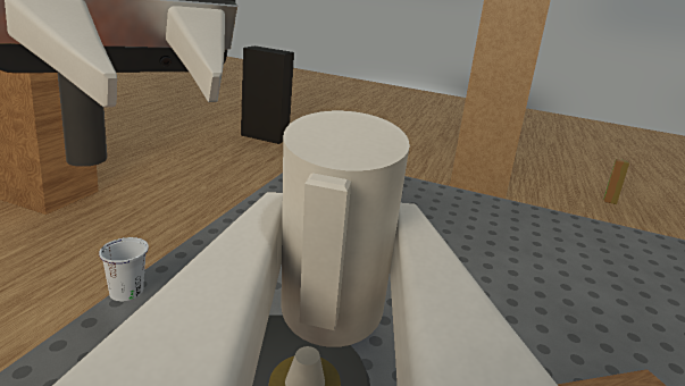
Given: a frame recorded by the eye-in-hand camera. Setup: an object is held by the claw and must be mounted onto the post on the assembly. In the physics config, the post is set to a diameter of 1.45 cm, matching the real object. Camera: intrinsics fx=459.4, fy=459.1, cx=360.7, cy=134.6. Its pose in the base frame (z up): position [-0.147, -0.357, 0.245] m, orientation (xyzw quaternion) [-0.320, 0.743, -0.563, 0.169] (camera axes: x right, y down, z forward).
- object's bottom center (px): (332, 303)
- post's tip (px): (307, 355)
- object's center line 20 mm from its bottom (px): (340, 215)
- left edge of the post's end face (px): (295, 354)
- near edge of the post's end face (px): (306, 365)
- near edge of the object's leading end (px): (329, 348)
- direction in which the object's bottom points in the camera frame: [-0.09, 0.88, 0.46]
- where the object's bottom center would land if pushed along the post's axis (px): (328, 343)
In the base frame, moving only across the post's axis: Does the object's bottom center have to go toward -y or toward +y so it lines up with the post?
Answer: +y
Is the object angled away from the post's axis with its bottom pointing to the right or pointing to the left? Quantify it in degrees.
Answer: right, 1 degree
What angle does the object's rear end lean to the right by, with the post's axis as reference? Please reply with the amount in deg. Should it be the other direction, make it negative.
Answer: -1
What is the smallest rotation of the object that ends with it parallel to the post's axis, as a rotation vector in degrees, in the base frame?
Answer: [8, 6, 0]
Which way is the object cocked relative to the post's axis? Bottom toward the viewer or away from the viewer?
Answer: away
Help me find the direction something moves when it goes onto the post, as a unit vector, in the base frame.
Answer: [0.00, 0.00, -1.00]
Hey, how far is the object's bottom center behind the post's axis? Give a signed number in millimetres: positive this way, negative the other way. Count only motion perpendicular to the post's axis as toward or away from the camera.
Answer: 3.4
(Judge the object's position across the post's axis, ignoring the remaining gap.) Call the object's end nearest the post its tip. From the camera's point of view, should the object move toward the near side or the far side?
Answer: Toward the near side.
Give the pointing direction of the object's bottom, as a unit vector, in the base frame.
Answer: [0.10, -0.13, -0.99]
